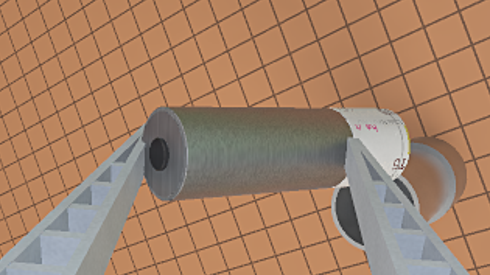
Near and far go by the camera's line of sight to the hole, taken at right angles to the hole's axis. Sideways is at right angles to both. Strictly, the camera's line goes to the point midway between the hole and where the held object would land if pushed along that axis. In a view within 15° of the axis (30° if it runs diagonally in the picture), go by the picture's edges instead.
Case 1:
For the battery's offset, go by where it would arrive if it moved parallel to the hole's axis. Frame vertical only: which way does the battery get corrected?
Toward the bottom

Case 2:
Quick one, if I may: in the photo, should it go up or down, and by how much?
Down, 15 mm

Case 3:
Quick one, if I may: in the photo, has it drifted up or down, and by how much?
Up, 15 mm

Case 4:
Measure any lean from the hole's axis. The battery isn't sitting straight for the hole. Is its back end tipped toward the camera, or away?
Away

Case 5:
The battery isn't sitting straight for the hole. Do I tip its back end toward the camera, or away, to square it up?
Toward

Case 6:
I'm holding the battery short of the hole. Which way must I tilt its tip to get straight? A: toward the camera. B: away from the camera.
B

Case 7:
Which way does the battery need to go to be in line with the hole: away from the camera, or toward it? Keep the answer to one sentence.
It needs to go away from the camera.

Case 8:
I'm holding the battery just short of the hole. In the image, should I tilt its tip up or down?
Up
